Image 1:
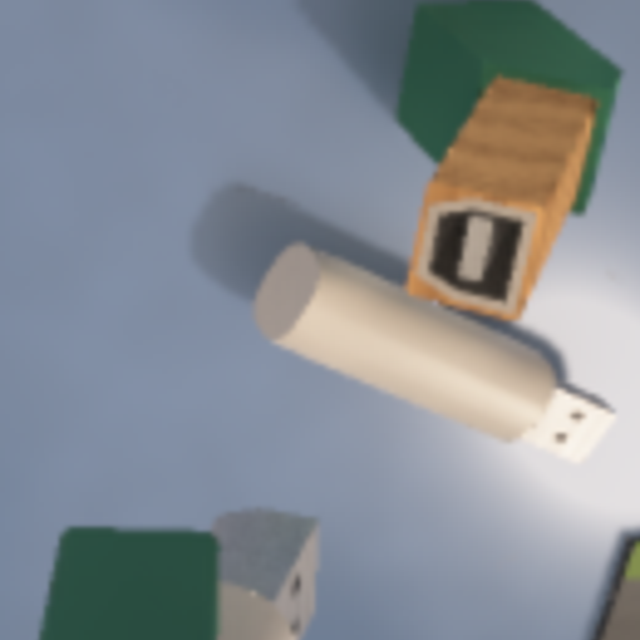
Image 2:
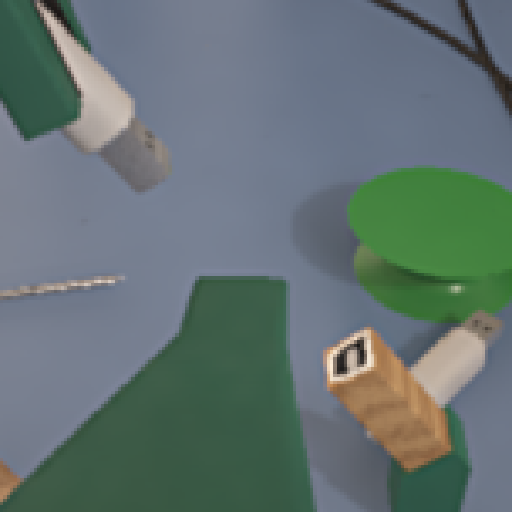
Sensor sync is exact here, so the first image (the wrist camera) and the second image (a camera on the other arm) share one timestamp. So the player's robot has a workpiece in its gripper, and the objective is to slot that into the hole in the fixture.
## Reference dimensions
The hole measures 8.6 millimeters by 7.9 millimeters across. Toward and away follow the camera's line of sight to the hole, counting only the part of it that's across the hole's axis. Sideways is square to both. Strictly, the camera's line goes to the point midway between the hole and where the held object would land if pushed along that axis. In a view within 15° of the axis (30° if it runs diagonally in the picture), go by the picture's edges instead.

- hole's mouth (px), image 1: (474, 252)
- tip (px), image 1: (268, 555)
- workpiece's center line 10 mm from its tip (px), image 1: (224, 632)
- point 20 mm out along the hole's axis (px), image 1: (424, 344)
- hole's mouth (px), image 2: (349, 358)
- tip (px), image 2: (155, 175)
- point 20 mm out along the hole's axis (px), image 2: (291, 295)
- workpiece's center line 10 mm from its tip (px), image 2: (117, 136)
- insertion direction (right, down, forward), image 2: [0.61, 0.55, 0.56]
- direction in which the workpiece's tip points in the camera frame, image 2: [0.61, 0.56, 0.56]
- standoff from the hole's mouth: 56.0 mm
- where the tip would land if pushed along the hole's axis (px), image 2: (337, 365)
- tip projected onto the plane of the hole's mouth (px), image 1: (443, 247)
